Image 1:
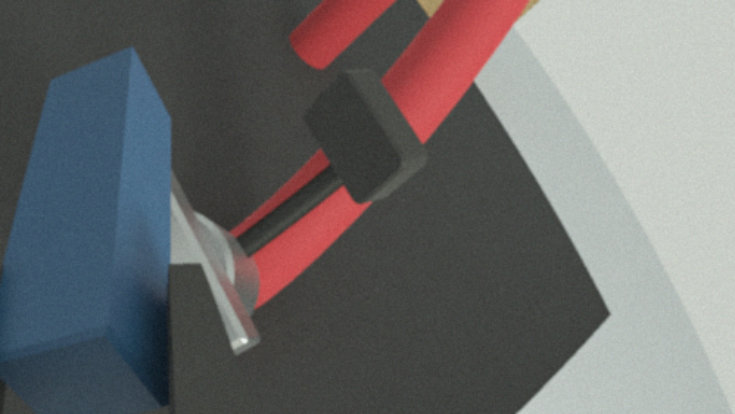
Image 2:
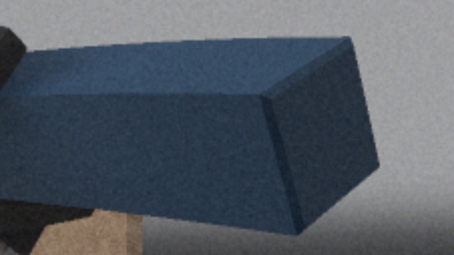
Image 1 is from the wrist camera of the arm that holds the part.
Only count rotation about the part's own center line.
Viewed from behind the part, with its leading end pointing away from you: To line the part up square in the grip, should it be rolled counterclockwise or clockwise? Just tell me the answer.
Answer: Clockwise

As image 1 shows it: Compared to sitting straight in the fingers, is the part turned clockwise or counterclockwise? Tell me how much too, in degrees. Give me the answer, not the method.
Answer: Counterclockwise, 25°

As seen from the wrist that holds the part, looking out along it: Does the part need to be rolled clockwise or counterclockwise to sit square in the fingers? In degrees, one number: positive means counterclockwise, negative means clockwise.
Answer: -25

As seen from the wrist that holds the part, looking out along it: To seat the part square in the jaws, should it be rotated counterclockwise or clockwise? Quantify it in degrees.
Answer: Clockwise, 25°
